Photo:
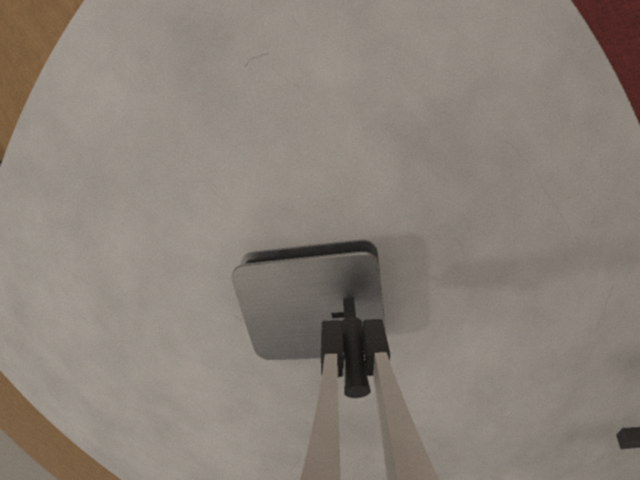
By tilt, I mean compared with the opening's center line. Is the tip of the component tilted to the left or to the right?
The tip is tilted to the left.
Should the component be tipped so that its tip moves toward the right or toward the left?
Its tip should move toward the right.
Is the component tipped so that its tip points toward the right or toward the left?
Its tip points toward the left.
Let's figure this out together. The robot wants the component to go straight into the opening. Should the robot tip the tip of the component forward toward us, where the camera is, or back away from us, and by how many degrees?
Back away from us, 14 degrees.
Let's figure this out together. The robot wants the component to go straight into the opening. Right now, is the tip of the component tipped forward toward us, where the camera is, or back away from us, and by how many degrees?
Forward toward us, 14 degrees.
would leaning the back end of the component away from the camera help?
no
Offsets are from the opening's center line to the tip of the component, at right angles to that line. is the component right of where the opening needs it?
yes
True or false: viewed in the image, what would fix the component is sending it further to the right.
False
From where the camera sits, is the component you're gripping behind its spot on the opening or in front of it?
In front
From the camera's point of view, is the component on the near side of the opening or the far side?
The near side.
